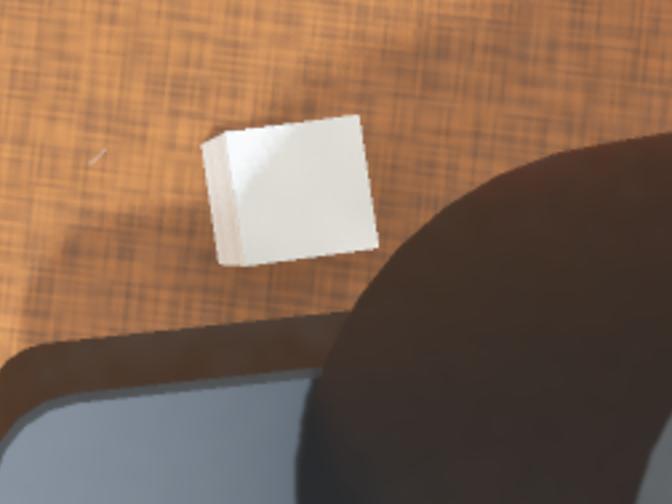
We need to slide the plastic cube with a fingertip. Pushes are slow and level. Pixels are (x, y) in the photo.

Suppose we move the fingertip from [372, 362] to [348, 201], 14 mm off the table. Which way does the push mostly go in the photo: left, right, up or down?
up

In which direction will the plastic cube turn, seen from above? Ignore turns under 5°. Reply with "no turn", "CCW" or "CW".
CCW
